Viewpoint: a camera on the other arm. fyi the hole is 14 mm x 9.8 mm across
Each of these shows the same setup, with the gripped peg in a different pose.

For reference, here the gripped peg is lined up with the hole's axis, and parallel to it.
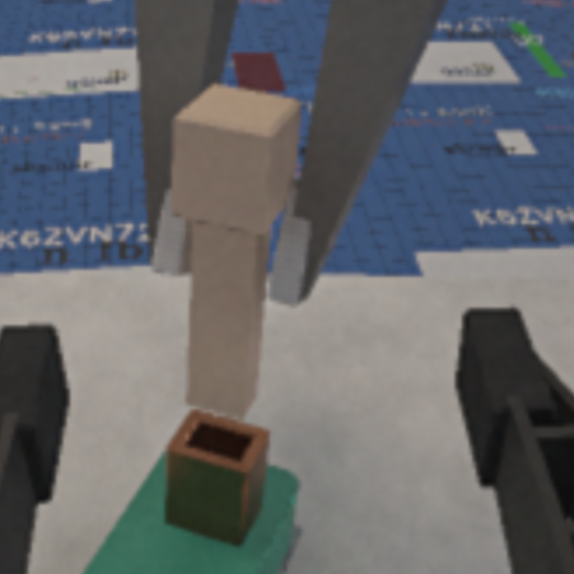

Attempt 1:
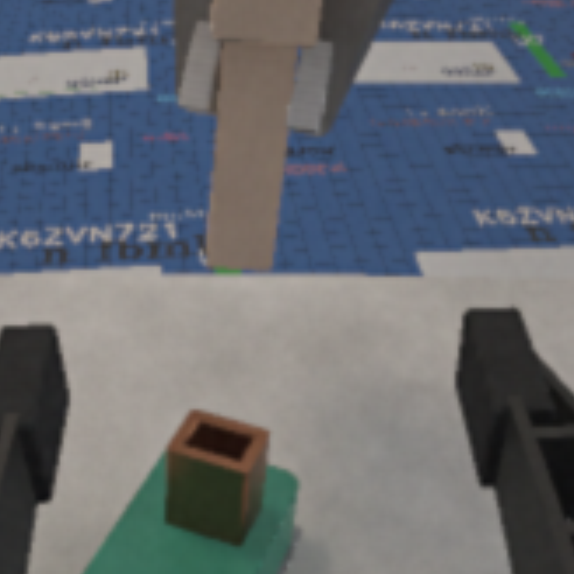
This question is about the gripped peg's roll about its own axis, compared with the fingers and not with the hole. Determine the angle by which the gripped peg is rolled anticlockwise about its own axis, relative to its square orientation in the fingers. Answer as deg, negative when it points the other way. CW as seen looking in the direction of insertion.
21.7
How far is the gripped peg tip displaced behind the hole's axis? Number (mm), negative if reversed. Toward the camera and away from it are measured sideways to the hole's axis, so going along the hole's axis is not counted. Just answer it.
5
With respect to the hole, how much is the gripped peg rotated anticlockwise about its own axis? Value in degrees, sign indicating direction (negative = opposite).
21.6
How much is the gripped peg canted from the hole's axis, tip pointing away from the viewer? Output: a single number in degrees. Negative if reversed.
-2.5
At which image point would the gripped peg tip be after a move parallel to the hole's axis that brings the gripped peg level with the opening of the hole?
x=226, y=427

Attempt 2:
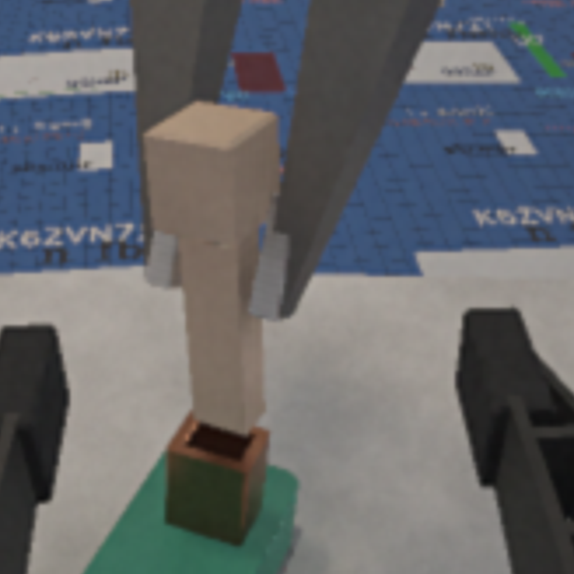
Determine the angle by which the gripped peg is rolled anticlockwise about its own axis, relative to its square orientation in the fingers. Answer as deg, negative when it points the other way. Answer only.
1.6
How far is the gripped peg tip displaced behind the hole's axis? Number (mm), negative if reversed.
-1
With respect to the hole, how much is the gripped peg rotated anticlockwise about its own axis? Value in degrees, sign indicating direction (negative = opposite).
-8.8
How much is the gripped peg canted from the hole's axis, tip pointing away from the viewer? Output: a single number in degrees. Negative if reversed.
-1.8
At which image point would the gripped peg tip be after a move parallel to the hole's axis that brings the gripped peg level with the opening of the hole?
x=227, y=442

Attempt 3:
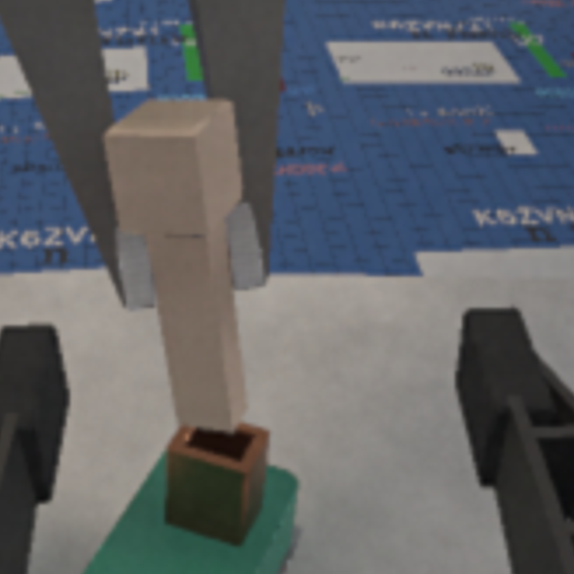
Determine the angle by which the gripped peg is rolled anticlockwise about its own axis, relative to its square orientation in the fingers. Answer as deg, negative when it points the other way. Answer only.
-31.4
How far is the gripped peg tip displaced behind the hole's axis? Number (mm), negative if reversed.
-3
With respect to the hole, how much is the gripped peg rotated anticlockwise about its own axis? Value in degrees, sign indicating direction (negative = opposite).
-0.3
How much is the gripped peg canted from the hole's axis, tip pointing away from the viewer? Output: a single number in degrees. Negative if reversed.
-4.0
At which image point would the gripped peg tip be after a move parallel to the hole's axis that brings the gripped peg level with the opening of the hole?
x=210, y=448
